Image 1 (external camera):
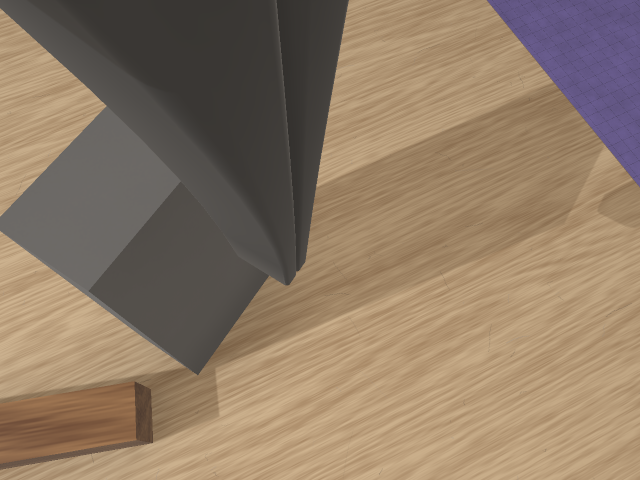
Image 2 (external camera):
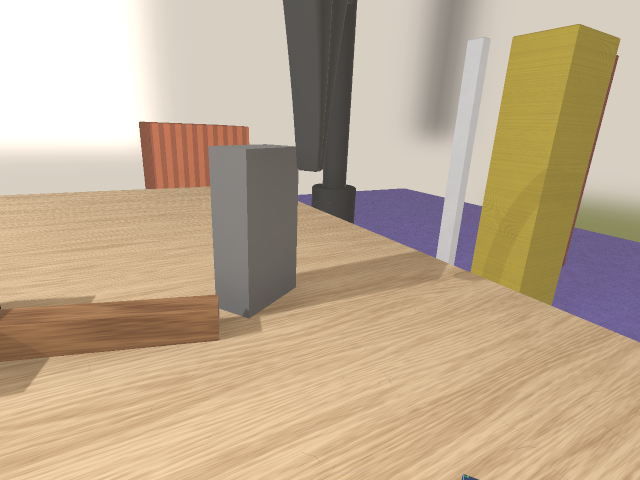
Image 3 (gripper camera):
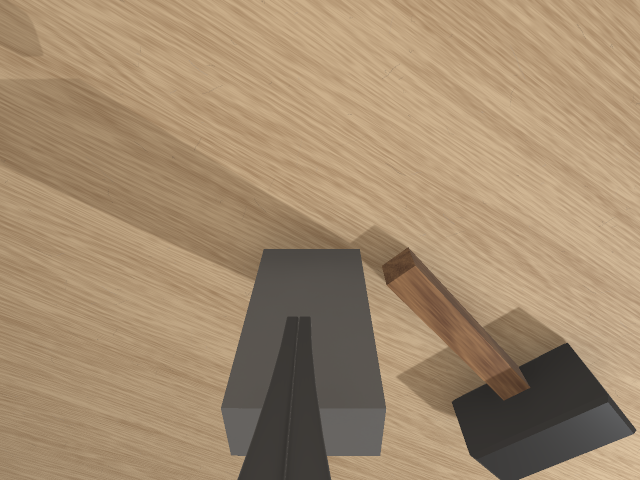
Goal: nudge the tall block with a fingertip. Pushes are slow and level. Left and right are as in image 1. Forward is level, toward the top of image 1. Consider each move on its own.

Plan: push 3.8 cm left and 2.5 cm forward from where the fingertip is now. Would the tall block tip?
Yes

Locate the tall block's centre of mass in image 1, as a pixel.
[182, 247]

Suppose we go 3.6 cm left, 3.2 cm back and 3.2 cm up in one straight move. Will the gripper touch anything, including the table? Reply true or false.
false
